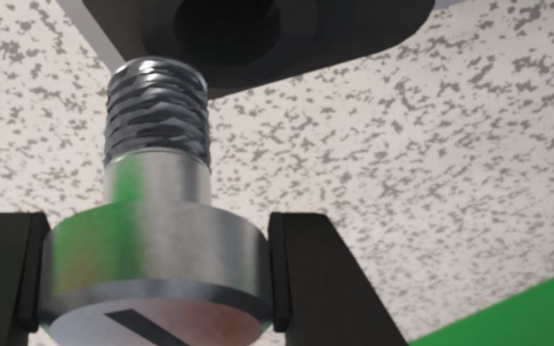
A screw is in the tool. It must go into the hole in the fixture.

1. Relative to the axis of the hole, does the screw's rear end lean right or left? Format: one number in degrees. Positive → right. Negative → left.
1
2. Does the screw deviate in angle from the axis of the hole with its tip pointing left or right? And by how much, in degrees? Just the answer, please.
1 deg left
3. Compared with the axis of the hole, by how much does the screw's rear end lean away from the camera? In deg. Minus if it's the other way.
2
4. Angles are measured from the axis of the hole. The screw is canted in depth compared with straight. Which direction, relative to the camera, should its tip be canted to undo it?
Away from the camera
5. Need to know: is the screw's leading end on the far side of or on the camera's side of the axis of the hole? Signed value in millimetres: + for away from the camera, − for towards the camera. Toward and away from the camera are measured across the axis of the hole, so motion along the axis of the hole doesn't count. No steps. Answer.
9.0
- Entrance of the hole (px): (227, 28)
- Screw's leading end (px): (157, 88)
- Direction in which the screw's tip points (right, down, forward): [-0.02, -0.90, 0.43]
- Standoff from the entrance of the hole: 6.8 mm
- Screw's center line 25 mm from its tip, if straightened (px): (153, 196)
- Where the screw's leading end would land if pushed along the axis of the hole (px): (158, 62)
